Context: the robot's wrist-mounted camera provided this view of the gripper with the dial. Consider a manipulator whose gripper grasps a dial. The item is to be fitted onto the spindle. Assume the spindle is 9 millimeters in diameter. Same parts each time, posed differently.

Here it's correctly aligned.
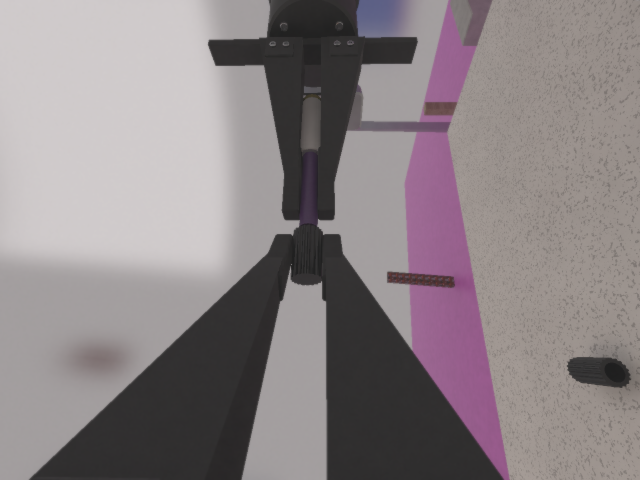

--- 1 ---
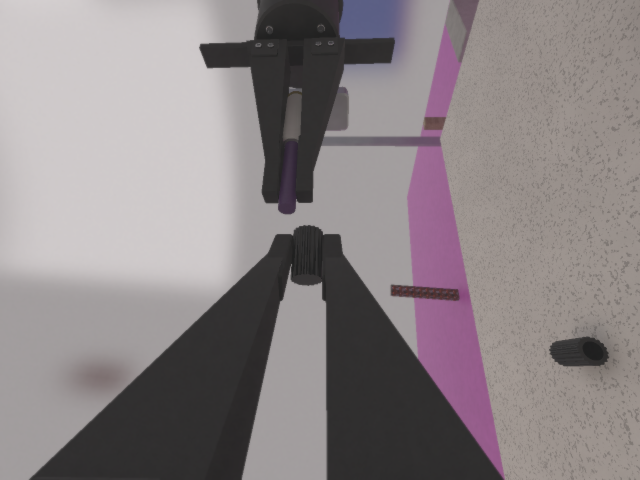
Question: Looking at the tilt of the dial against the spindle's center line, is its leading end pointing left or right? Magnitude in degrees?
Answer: 1° left

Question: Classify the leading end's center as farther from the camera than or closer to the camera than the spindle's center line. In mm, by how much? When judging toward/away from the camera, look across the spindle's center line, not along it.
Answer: 1.2 mm closer

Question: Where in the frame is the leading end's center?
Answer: (308, 232)

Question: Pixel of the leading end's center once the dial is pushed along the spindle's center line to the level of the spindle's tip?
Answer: (309, 209)

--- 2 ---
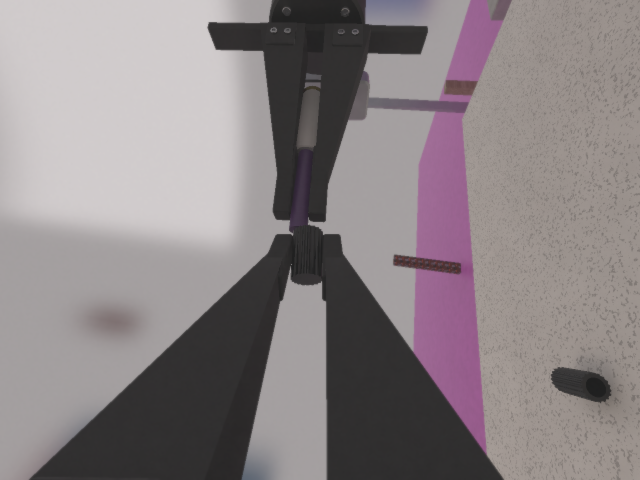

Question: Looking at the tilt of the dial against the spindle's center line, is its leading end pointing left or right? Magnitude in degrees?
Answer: 3° left

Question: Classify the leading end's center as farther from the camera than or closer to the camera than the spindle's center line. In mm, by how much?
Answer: 1.1 mm closer

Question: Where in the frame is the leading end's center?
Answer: (308, 232)

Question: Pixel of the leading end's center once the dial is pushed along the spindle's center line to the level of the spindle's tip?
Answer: (308, 230)

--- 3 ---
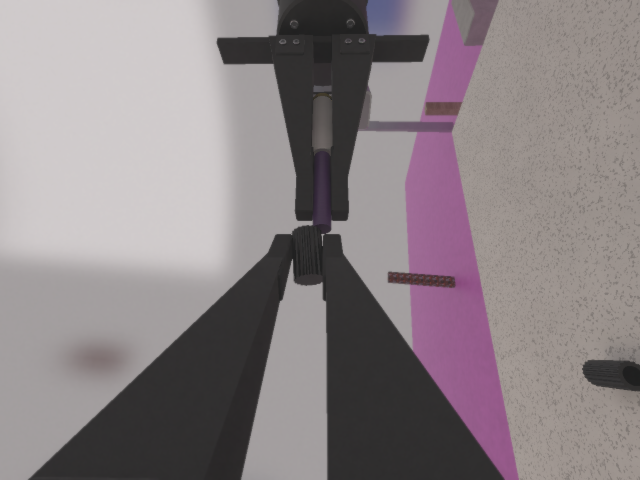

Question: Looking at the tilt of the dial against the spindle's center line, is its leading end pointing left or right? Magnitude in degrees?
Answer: 5° left

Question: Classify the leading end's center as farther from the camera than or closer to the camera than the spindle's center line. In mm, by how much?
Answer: 2.1 mm farther

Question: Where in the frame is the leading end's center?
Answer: (306, 232)

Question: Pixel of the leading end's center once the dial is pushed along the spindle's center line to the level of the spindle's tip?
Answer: (306, 231)

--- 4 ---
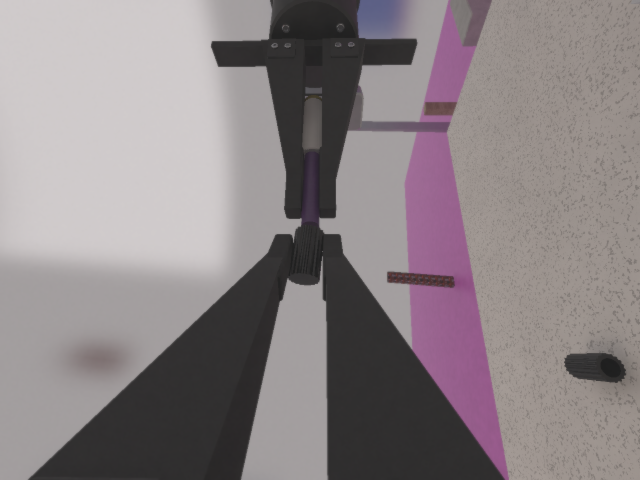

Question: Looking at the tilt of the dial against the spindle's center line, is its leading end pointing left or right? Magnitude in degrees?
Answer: 5° right

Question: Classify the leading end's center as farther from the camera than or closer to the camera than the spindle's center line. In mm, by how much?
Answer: 2.1 mm closer

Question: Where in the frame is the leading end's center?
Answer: (309, 232)

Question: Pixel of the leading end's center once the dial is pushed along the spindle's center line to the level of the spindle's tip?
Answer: (310, 224)

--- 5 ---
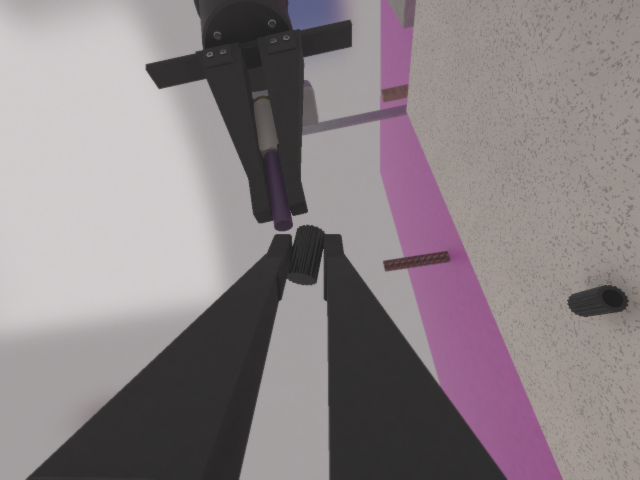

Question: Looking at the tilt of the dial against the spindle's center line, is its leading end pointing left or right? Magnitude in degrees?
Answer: 22° right

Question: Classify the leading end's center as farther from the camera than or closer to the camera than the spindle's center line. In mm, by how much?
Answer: 3.3 mm farther

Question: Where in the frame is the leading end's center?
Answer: (311, 232)

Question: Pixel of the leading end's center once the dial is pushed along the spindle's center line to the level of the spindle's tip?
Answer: (309, 225)

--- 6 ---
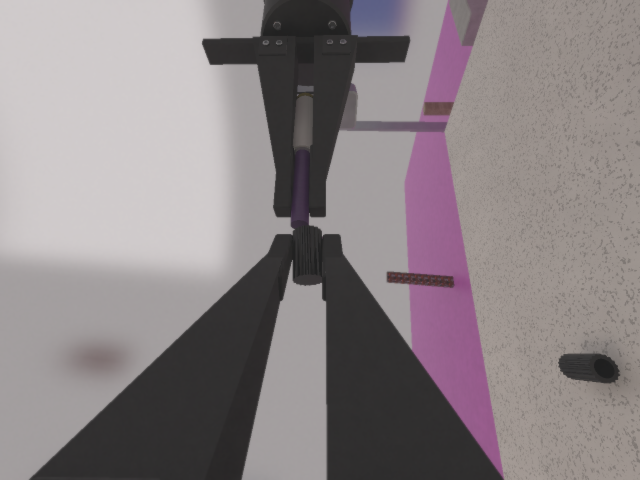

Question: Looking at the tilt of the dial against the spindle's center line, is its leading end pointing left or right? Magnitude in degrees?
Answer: 3° left

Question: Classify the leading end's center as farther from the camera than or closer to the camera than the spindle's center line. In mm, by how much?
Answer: 0.7 mm closer

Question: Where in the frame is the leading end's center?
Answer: (307, 232)

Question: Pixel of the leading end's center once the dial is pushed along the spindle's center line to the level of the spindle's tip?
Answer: (307, 224)

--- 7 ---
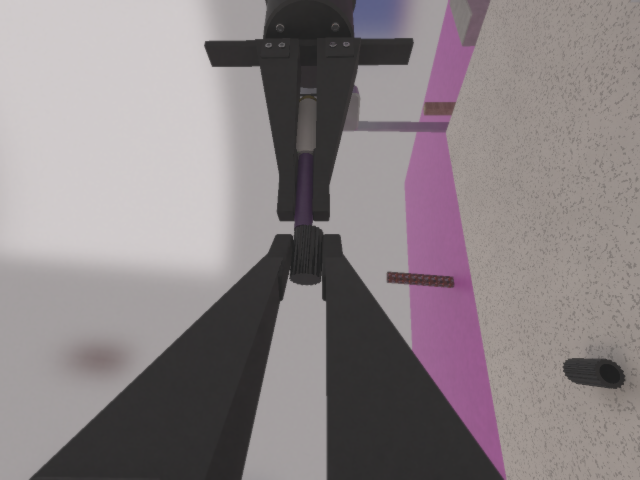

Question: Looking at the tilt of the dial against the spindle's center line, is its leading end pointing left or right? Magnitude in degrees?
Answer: 2° right

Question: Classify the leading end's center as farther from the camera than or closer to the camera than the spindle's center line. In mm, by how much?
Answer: 0.6 mm closer

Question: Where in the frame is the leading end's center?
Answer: (308, 232)

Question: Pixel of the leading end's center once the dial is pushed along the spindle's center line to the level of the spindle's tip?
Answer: (309, 229)
